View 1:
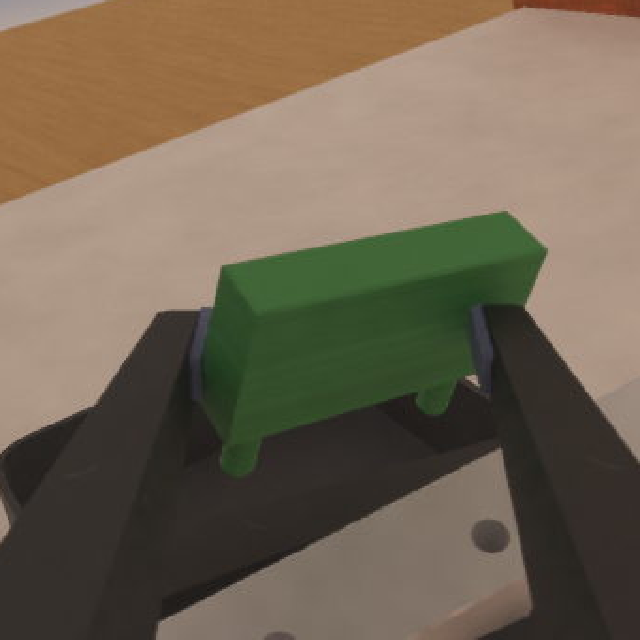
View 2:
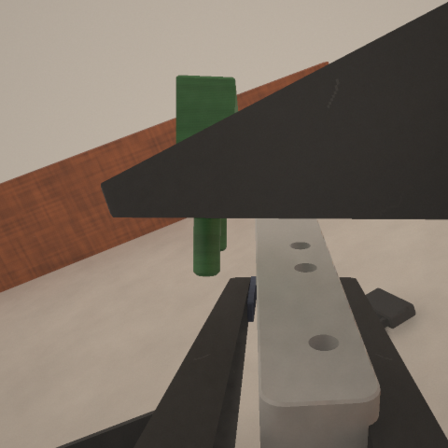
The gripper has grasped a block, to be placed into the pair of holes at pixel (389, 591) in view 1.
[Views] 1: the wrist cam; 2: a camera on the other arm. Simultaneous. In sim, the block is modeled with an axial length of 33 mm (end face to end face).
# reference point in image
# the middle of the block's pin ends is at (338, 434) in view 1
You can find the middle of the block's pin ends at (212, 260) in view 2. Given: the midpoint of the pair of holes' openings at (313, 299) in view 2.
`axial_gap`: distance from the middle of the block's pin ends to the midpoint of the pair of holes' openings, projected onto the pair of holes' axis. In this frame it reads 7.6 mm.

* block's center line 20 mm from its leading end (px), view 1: (371, 332)
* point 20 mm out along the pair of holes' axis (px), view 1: (391, 501)
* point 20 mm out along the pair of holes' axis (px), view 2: (314, 206)
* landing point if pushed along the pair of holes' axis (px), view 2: (214, 294)
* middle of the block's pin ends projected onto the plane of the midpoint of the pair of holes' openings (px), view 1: (339, 467)

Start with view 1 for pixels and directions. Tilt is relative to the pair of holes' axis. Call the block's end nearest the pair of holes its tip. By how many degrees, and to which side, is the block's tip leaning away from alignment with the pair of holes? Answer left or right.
13 degrees, left

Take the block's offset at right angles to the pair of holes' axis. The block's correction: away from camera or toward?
Toward the camera.

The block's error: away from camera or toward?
Away from the camera.

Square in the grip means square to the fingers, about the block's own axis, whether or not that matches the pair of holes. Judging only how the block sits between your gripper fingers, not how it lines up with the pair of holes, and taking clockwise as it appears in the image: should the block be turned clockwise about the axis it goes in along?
Yes

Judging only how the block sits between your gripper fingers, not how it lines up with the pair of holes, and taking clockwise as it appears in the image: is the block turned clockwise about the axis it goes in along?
No

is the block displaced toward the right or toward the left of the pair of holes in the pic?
toward the left

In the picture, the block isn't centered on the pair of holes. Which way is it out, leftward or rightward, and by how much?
Leftward, 7.0 mm

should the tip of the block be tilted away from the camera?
yes

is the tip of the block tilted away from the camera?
no
